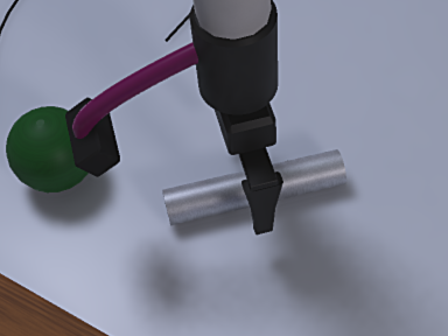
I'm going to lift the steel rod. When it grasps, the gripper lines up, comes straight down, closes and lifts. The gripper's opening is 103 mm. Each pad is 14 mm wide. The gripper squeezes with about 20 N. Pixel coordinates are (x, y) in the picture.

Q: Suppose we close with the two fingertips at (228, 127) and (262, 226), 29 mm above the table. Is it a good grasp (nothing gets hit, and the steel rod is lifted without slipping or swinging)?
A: No
